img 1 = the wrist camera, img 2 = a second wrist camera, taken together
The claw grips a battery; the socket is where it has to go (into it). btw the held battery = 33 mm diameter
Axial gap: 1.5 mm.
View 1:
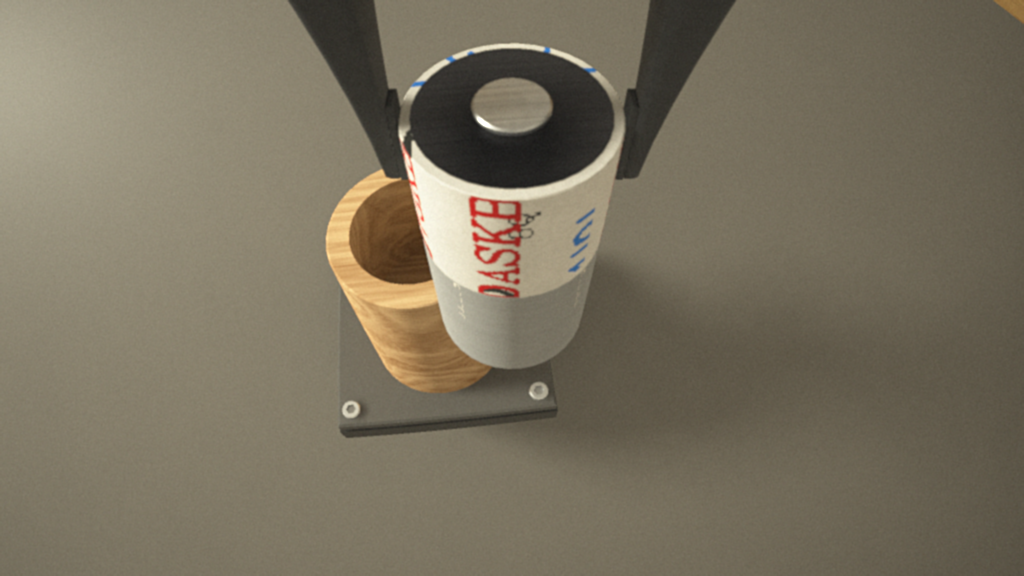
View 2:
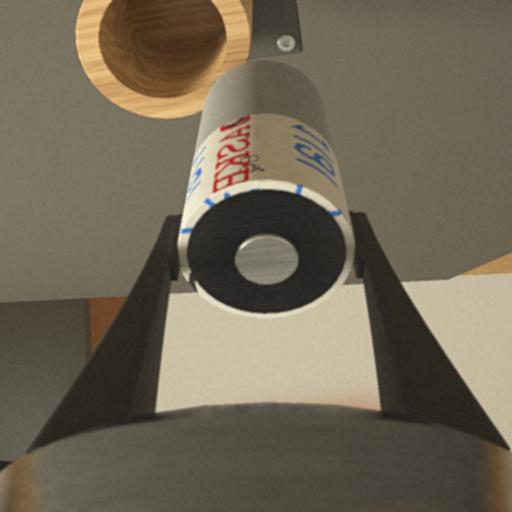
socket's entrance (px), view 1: [412, 227]
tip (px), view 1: [511, 303]
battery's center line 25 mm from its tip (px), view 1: [511, 244]
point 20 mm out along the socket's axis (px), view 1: [399, 178]
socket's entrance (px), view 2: [161, 40]
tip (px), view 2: [263, 116]
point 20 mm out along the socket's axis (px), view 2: [149, 66]
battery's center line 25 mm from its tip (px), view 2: [264, 160]
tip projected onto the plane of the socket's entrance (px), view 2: [263, 113]
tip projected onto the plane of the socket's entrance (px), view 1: [511, 306]
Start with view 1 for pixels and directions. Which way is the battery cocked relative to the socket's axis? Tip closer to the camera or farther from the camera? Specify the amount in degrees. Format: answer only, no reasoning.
0 deg
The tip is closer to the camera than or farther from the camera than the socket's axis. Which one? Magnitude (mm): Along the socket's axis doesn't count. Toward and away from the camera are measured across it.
27 mm closer
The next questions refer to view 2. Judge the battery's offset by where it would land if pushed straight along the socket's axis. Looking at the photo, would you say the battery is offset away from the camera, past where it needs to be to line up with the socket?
Yes
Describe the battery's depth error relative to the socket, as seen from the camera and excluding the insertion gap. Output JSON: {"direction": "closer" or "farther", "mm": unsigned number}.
{"direction": "farther", "mm": 16}
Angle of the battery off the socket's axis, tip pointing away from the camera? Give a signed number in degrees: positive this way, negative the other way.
0
